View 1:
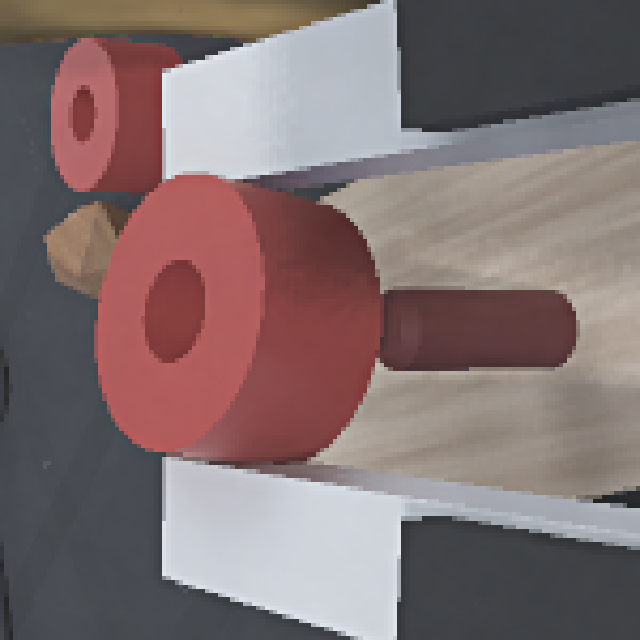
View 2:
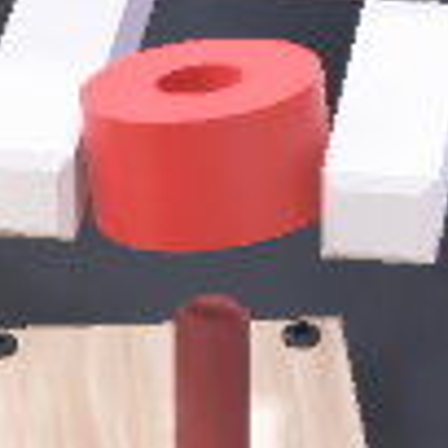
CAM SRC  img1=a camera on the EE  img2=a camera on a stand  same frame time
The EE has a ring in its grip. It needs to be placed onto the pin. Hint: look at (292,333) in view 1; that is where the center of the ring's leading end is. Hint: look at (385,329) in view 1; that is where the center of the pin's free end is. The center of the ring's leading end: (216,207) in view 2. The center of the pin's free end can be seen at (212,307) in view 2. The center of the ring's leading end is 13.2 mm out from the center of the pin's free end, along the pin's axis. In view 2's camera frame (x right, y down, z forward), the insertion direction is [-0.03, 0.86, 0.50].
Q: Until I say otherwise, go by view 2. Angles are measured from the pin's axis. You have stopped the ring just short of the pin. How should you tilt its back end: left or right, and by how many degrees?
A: Right, 7°
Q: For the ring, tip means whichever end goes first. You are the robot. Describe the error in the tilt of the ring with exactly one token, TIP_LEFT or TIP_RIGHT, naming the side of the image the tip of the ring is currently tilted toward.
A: TIP_RIGHT
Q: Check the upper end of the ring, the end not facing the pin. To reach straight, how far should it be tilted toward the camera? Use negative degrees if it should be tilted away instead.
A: 7°
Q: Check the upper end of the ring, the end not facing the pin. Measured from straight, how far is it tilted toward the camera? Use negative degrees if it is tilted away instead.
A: -7°
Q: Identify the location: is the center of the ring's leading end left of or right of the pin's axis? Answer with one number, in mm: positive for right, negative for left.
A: 0
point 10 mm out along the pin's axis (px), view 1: (313,329)
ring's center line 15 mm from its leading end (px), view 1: (182,312)
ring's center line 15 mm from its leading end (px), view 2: (200,88)
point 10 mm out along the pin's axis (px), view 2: (212,232)
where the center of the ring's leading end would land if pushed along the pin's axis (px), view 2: (215,305)
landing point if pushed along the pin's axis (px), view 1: (387,332)
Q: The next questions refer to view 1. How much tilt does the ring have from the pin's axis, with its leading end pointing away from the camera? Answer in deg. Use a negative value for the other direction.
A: 6
